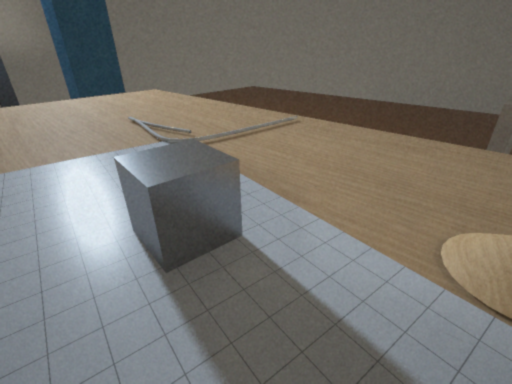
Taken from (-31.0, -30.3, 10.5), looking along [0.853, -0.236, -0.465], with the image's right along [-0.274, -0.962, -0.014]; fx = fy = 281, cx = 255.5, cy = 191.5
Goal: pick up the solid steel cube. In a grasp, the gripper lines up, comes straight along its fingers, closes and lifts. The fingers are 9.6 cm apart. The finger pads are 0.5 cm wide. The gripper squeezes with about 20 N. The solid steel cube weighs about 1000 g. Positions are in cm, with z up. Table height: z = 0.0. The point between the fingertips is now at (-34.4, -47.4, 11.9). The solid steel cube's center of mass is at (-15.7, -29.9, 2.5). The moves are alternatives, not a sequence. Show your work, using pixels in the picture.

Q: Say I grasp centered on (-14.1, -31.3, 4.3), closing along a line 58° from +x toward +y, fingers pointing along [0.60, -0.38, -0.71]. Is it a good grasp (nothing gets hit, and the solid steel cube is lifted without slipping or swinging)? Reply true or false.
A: Open fingertips: (133, 152) and (273, 165)
Their height above the table: 4.3 cm
Way in: clear.
The fingers overlap it by 1.3 cm from their tips.
They meet a corner or a slope.
That's too steep for friction to hold.
Answer: false

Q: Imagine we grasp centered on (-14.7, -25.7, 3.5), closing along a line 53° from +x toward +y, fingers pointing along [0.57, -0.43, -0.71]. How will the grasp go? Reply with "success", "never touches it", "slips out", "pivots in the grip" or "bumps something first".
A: Open fingertips: (45, 175) and (173, 200)
Their height above the table: 3.5 cm
Way in: a finger hits the solid steel cube at (147, 187).
Answer: bumps something first

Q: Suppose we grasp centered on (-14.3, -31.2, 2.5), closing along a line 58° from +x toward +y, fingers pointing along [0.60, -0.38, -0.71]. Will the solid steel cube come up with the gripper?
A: Open fingertips: (137, 178) and (273, 194)
Their height above the table: 2.5 cm
Way in: clear.
The fingers overlap it by 3.9 cm from their tips.
Width at the pads: 6.9 cm
Once gripped, the pads press on it head-on.
Weight: about 1000 g
Center of mass: (181, 198)
The pads can hold that.
Answer: Yes
